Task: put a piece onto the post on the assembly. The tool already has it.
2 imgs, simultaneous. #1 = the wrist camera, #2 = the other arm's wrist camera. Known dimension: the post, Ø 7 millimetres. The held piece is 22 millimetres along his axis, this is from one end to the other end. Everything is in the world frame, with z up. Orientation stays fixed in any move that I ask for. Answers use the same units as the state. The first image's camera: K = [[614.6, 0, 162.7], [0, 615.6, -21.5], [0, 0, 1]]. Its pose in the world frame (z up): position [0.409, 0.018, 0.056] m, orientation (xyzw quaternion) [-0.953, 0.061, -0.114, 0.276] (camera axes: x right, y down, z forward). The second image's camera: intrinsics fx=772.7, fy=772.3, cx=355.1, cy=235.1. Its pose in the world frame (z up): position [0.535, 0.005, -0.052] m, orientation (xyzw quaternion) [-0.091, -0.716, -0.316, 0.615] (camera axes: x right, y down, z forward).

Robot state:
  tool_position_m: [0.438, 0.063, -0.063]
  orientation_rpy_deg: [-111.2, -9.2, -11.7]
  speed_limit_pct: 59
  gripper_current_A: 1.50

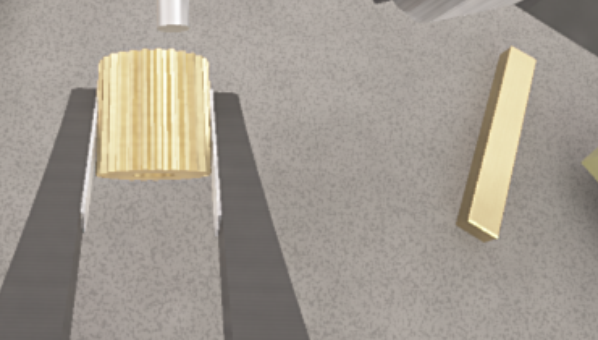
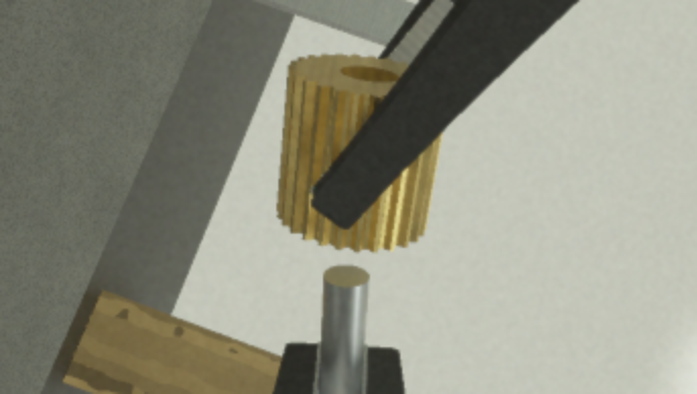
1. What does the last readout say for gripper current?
1.50 A
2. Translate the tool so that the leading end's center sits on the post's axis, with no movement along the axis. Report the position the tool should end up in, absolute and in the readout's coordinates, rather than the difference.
[0.442, 0.062, -0.063]
